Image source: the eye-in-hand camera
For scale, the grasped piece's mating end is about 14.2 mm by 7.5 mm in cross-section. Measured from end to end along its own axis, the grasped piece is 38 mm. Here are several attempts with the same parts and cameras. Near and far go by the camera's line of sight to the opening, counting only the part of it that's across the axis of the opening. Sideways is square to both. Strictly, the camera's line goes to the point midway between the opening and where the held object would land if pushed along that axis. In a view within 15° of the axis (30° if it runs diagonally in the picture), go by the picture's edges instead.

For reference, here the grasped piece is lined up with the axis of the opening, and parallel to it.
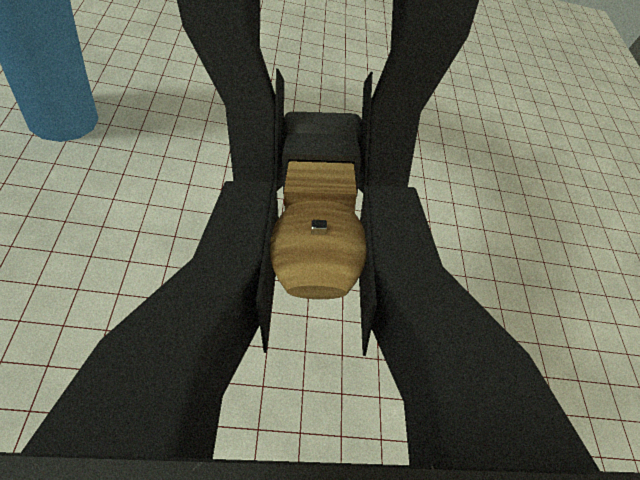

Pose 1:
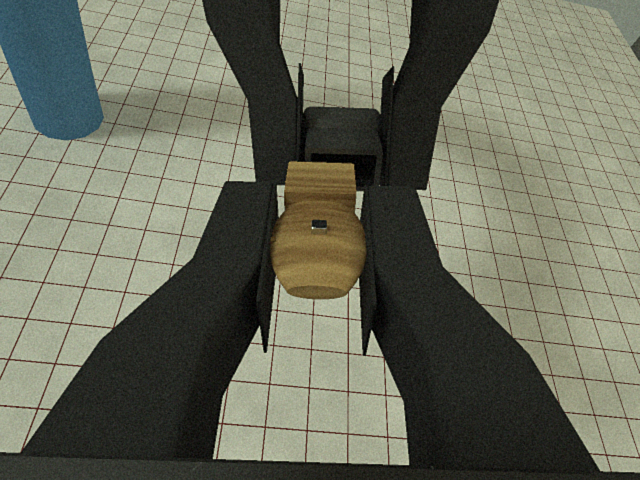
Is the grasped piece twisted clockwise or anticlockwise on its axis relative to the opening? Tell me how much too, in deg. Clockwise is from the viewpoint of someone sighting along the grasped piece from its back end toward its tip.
0°
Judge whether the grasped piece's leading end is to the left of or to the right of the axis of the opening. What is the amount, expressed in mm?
Left, 4.9 mm
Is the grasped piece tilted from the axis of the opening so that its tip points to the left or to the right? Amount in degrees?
0°
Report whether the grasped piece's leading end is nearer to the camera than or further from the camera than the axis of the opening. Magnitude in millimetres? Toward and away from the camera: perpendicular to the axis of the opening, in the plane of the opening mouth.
Further, 0.6 mm
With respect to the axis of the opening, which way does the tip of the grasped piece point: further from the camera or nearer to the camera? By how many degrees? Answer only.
0°
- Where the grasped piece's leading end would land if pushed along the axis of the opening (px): (320, 173)

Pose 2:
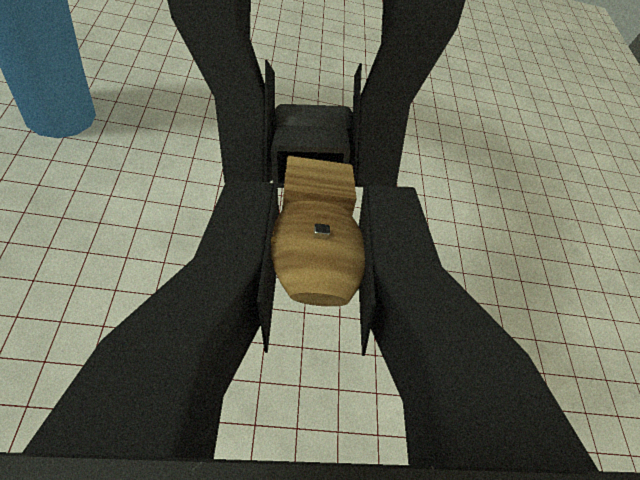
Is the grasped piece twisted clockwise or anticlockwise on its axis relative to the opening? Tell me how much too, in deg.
Clockwise, 8°
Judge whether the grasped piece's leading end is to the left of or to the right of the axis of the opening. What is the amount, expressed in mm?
Right, 1.7 mm
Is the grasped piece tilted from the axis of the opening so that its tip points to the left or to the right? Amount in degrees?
Left, 2°
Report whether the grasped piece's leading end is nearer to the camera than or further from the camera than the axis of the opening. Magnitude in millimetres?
Further, 0.6 mm
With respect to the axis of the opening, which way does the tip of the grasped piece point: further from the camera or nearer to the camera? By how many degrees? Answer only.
Nearer, 3°
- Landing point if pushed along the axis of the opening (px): (317, 171)

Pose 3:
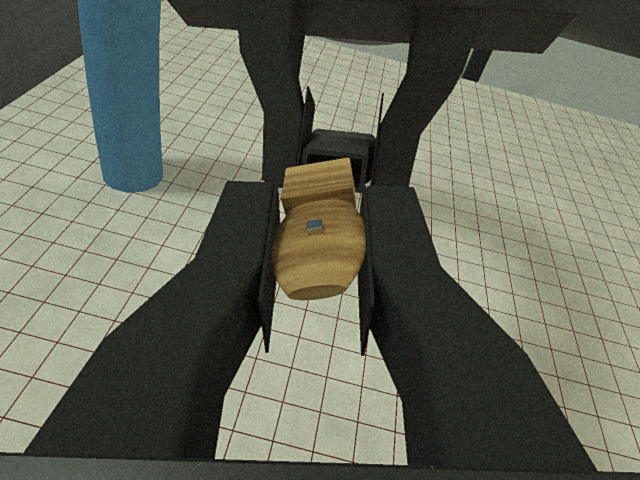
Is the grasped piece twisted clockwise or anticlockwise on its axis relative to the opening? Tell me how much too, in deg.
Anticlockwise, 14°
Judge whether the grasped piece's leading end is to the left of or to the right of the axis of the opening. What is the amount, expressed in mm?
Left, 2.1 mm
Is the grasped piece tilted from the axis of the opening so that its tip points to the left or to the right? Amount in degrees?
Left, 12°
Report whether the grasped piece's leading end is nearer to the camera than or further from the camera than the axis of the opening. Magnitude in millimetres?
Nearer, 3.2 mm
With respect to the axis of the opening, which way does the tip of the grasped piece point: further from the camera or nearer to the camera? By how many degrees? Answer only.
Nearer, 8°
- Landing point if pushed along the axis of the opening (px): (331, 156)

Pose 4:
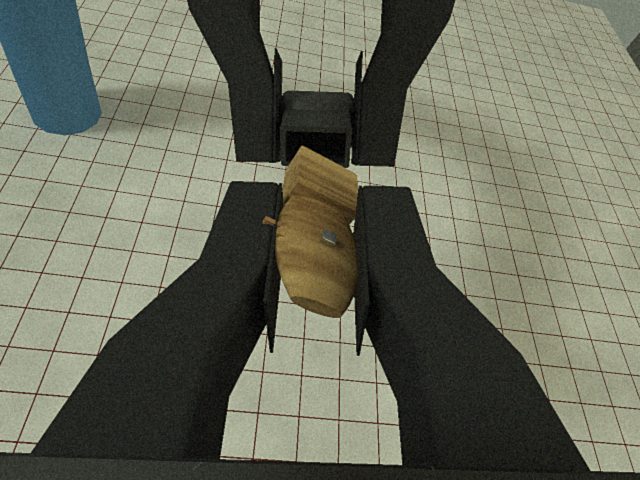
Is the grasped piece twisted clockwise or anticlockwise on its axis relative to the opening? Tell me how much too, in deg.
Clockwise, 29°
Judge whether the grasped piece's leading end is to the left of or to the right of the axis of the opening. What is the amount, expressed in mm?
Right, 1.6 mm
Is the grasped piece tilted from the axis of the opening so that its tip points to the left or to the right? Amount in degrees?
0°
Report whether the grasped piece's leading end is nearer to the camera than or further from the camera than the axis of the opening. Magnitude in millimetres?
Nearer, 0.1 mm
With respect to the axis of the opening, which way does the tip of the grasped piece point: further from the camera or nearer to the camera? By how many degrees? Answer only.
Nearer, 7°
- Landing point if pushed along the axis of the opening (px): (322, 147)

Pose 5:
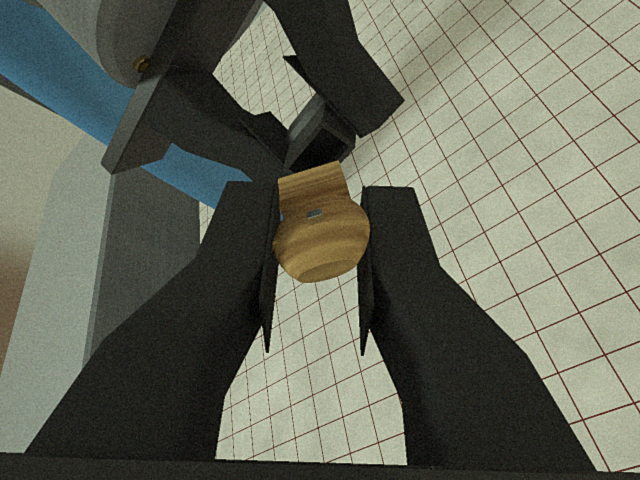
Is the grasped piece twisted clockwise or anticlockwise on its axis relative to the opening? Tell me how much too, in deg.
Clockwise, 36°
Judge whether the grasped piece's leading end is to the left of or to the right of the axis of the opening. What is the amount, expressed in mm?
Left, 0.2 mm
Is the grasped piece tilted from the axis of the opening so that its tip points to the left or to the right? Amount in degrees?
Left, 7°
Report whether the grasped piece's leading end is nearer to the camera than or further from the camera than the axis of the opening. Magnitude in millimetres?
Nearer, 0.1 mm
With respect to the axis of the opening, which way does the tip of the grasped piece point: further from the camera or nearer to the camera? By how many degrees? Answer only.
Further, 14°
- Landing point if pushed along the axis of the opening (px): (317, 157)

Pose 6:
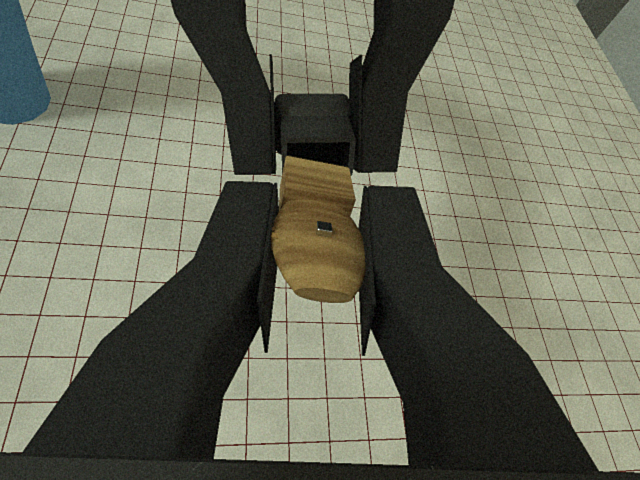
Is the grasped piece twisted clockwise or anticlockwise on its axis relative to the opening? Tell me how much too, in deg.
Clockwise, 12°
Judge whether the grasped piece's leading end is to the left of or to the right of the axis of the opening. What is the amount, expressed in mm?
Left, 1.6 mm
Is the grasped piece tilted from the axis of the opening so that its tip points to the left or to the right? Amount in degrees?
Right, 2°
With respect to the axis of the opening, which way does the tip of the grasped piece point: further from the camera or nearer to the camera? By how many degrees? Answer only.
Further, 3°
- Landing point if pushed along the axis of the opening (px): (311, 158)

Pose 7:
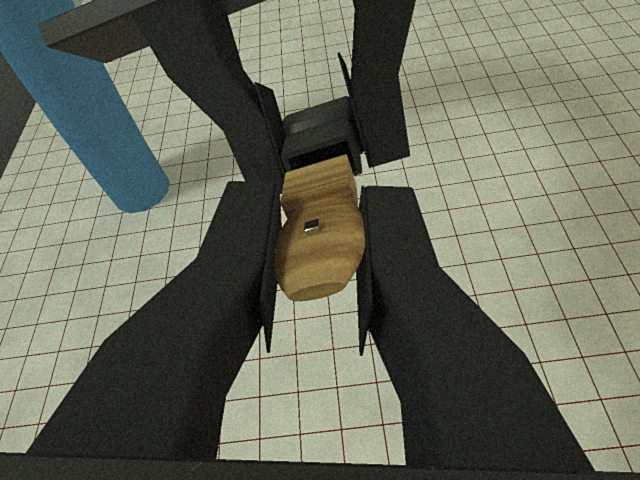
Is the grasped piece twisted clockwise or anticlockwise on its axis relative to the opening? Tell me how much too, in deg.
0°
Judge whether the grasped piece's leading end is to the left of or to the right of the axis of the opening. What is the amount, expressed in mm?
Left, 0.1 mm
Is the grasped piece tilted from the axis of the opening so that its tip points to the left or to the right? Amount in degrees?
0°
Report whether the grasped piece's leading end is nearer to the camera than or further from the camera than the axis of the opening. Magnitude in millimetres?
0.0 mm
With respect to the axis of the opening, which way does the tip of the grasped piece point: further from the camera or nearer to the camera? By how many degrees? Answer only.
0°
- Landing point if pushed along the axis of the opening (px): (321, 164)
